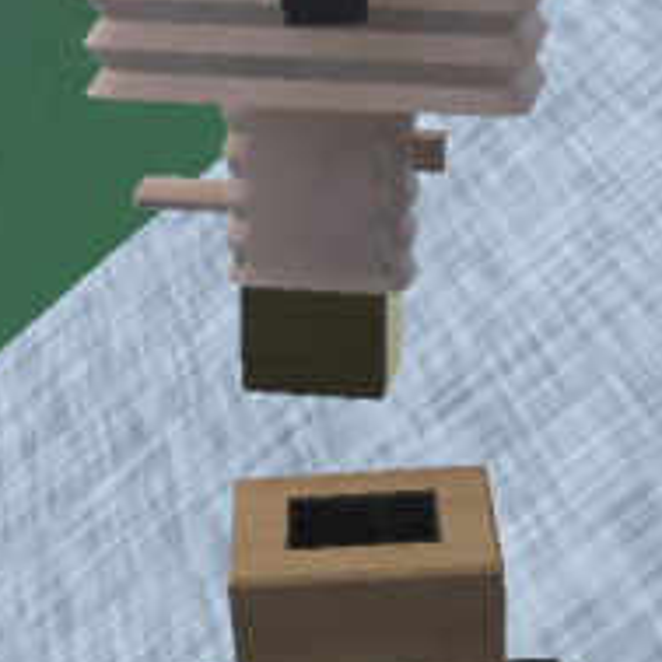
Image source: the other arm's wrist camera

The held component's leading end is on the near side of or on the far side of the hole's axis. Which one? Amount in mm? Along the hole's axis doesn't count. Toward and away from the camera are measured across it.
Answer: 4.0 mm to the near side
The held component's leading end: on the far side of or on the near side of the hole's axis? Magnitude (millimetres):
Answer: 4.0 mm to the near side
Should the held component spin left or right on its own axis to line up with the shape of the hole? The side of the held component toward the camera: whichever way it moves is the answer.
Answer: right
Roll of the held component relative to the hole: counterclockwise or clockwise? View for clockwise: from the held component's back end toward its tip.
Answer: clockwise
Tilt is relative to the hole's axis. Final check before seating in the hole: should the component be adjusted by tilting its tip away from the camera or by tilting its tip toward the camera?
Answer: It should be adjusted by tilting its tip 4° away from the camera.
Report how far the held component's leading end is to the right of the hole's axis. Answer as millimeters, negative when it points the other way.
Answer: -2.0
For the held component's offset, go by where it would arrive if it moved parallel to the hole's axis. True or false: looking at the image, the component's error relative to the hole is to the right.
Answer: False
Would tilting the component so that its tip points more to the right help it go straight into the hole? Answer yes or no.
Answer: yes
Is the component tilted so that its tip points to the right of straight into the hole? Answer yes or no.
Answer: no
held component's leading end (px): (322, 380)
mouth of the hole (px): (362, 519)
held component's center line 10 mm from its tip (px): (322, 215)
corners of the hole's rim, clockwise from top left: (291, 499), (431, 491), (437, 539), (291, 548)
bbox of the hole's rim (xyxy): [291, 491, 437, 548]
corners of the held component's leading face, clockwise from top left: (265, 360), (397, 369), (382, 401), (245, 391)
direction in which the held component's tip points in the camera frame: [-0.01, 0.86, 0.52]
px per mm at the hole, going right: 15.0
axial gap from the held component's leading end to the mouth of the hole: 11.7 mm
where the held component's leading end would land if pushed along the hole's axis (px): (334, 549)
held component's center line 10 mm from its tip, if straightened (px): (312, 219)
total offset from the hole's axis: 4.5 mm
